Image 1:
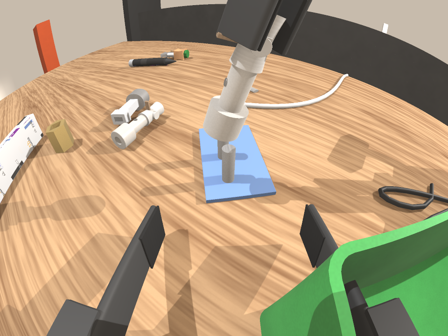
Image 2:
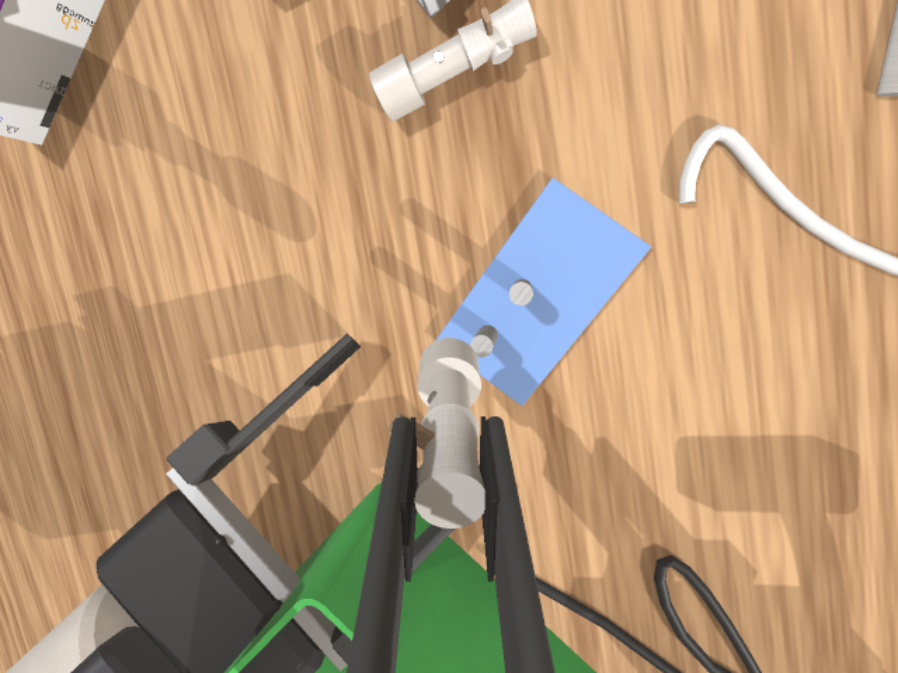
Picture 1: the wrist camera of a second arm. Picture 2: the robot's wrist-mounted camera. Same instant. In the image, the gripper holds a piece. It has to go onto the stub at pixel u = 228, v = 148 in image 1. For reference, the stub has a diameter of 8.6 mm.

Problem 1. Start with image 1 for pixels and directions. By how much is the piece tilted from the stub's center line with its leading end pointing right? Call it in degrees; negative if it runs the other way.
-17.0

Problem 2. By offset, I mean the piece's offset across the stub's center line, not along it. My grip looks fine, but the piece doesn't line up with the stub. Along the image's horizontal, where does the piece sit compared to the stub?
To the left of it.

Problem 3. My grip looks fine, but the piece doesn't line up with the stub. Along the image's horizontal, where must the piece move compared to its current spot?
To the right of it.

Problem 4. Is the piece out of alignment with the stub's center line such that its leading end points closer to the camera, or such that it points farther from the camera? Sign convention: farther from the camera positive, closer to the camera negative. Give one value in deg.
3.1

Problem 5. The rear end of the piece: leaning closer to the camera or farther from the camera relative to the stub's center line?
closer

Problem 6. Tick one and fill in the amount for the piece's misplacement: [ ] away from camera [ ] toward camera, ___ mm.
Toward camera, 8.3 mm

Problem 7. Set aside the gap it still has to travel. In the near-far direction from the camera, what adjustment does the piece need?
Move it farther from the camera.
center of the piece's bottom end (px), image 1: (220, 129)
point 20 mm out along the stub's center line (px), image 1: (229, 120)
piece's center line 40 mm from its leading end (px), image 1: (248, 60)
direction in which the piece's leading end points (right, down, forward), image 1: [-0.31, 0.65, 0.70]
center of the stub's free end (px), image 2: (481, 346)
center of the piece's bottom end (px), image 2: (449, 363)
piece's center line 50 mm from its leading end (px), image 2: (450, 459)
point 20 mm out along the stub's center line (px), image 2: (475, 357)
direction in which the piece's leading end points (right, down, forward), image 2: [0.01, -0.39, 0.92]
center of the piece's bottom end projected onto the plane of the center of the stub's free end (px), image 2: (457, 352)
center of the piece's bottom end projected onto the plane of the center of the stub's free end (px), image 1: (221, 157)
